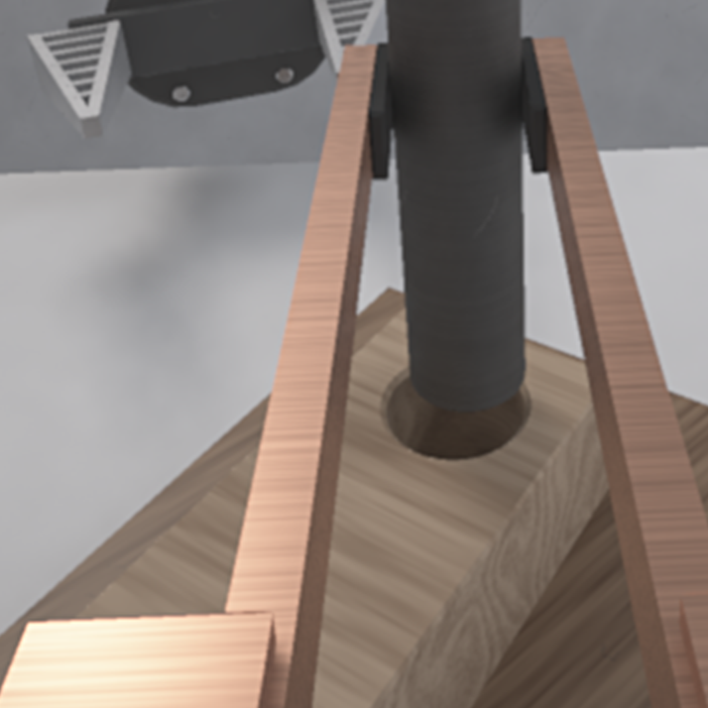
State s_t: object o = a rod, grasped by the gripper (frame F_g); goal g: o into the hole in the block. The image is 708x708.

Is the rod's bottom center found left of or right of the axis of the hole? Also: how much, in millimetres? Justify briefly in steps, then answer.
Bottom at [468, 380], hole at [455, 403]
Gap along the axis ≈ 4.5 mm
Pushed straight in, it lands at [468, 403]
Its miss has a component of 13.2 px right
Scale that way ≈ 6.35 px/mm
Offset = 13.2 / 6.35 = 2.1 mm
Answer: 2.1 mm right
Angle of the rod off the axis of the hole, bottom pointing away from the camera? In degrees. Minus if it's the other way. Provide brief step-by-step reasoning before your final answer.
If it were straight, the rod would be seen about 49° from end-on
It's seen about 50° from end-on
Its rear end leans 50 - 49 = 1° away from the camera, so its bottom points toward the camera
Answer: -1
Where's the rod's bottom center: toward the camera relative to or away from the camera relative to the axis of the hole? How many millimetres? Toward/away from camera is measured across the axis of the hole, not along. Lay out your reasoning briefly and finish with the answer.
Bottom at [468, 380], hole at [455, 403]
Gap along the axis ≈ 4.5 mm
Pushed straight in, it lands at [468, 403]
Its miss has a component of 0.5 px toward the camera
Scale that way ≈ 4.49 px/mm
Offset = 0.5 / 4.49 = 0.1 mm
Answer: 0.1 mm toward
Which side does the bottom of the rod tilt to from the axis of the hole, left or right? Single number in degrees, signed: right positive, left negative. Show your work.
Bottom at [468, 380]
50 mm back along its center line: [456, 89]
If it were straight, that would be at [457, 90]
The difference has a component of 0.5 px left
At about 7.25 px/mm, that's 0.5 / 7.25 = 0.1 mm
Its rear end leans asin(0.1 / 50) = 0° that way
Answer: 0
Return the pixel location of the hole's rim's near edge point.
[457, 455]
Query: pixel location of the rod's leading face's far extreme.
[466, 350]
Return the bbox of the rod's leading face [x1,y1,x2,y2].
[423, 351, 512, 412]
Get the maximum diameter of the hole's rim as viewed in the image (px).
139
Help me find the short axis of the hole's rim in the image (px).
98
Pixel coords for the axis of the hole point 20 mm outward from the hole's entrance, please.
[451, 298]
